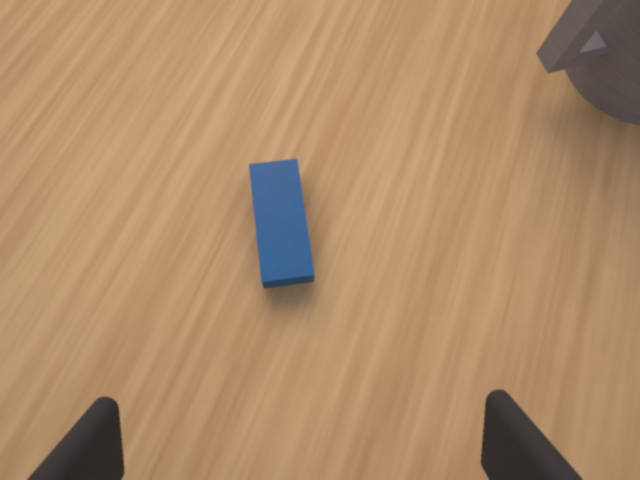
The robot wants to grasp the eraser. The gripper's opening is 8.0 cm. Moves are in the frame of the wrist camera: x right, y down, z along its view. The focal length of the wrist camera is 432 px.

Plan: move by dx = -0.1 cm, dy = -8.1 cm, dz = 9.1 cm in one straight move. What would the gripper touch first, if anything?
Nothing

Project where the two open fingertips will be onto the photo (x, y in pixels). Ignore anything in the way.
(216, 152) and (400, 153)

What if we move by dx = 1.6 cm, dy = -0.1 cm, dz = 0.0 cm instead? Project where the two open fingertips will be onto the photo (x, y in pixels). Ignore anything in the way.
(196, 435) and (553, 427)
